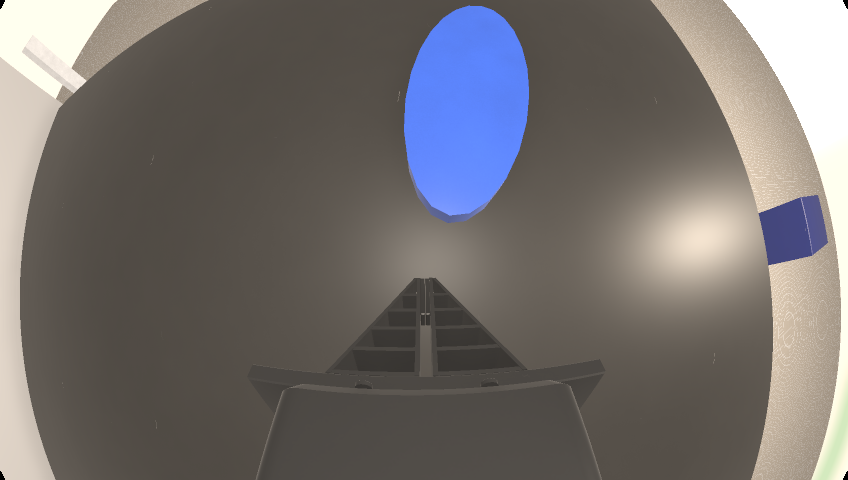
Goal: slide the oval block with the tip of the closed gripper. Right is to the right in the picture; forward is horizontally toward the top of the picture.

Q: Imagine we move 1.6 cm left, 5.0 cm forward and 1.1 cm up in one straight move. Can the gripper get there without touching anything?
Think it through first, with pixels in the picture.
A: Path of the gripper's tip: [424, 283] to [390, 171]
Height above the table: 0.7 cm to 1.8 cm
Nothing is in the way.
Answer: Yes.
